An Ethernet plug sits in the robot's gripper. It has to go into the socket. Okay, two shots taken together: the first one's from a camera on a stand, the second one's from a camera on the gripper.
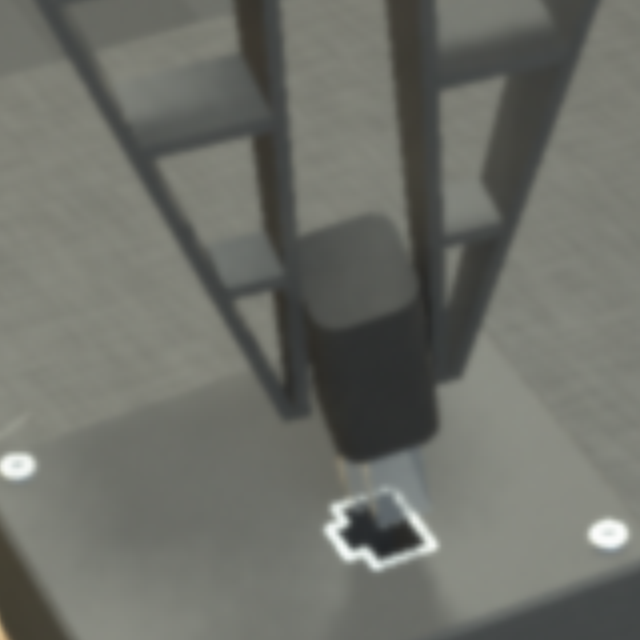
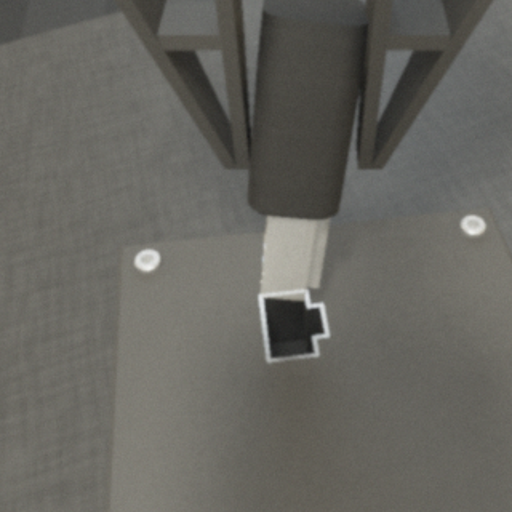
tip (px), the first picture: [390, 482]
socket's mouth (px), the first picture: [383, 527]
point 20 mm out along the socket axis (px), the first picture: [372, 396]
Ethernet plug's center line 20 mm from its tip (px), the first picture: [373, 384]
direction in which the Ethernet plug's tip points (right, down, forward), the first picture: [0.15, 0.42, 0.89]
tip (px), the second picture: [283, 276]
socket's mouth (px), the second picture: [288, 324]
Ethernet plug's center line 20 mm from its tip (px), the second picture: [296, 161]
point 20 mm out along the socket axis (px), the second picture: [285, 245]
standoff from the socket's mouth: 9.0 mm
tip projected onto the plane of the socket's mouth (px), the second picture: [284, 309]
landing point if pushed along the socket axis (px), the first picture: [395, 540]
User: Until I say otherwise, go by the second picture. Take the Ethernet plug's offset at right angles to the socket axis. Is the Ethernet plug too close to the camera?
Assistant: No.
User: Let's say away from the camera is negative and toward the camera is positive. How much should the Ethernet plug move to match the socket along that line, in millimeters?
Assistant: +3.0 mm
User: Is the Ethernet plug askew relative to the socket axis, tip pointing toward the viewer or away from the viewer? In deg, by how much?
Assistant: 15° toward
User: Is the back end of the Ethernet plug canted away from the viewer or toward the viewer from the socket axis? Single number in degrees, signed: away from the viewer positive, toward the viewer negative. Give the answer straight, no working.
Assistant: +15
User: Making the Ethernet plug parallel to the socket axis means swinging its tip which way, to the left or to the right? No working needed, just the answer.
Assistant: right
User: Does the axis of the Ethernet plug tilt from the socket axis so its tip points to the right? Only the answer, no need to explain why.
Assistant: no
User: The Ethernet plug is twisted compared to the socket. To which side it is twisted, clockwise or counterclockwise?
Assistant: Clockwise
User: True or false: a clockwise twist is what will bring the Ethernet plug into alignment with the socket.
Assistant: False
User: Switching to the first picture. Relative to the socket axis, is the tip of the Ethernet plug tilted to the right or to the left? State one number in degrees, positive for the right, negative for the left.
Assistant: +3
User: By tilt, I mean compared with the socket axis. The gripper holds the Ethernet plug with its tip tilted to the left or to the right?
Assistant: The tip is tilted to the right.
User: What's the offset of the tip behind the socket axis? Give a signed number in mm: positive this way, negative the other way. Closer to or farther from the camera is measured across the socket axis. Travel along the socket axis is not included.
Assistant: -2.8
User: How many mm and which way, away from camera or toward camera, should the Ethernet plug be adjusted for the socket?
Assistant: 2.8 mm away from the camera.
